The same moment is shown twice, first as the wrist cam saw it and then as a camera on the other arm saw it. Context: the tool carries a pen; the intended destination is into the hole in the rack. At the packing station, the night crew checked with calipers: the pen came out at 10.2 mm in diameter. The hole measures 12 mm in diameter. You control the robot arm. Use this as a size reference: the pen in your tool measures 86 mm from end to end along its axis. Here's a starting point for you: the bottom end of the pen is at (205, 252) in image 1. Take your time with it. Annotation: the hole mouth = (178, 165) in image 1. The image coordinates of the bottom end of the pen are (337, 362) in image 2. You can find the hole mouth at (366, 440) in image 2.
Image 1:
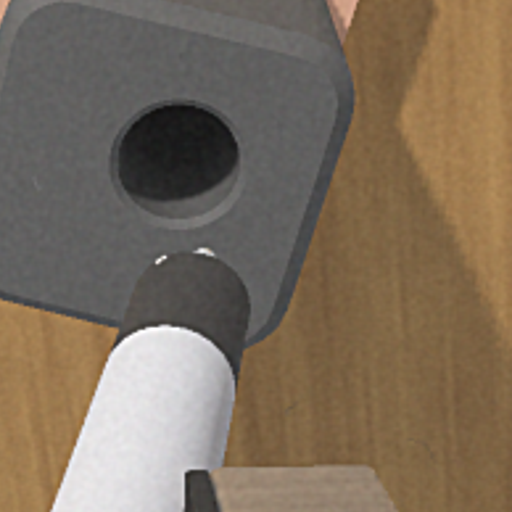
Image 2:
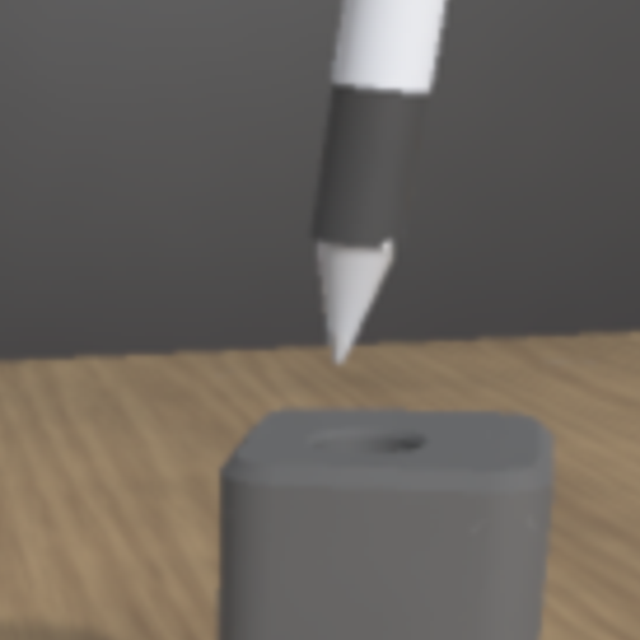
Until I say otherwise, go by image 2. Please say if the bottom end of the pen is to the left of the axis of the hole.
Yes

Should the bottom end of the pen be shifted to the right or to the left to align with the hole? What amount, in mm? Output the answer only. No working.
Right, 4 mm

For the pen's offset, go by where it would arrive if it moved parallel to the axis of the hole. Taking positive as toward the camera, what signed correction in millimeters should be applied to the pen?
+5 mm

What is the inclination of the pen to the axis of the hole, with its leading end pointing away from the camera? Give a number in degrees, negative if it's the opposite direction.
1

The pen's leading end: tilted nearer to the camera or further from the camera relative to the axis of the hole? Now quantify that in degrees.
Further, 1 degree

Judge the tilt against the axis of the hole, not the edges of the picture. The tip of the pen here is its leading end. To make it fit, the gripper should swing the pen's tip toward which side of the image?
Right

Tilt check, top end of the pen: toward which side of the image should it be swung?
Left
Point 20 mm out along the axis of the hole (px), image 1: (177, 246)
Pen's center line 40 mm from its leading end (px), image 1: (149, 454)
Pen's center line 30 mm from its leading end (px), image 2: (382, 76)
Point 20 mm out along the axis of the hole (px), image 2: (374, 253)
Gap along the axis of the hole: 8 mm
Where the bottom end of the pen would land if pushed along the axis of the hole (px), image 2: (334, 430)
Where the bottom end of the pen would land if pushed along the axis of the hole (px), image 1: (204, 221)

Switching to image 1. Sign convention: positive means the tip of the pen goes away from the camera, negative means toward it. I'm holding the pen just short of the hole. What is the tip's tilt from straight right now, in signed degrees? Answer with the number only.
2

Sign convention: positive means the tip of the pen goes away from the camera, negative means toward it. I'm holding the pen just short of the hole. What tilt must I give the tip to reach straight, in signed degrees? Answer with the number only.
-2
